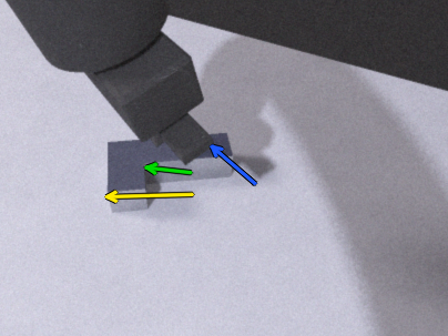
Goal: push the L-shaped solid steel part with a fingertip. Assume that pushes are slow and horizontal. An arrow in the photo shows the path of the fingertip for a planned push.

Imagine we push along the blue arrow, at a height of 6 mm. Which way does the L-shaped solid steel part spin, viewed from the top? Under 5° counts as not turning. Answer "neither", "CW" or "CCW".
CCW
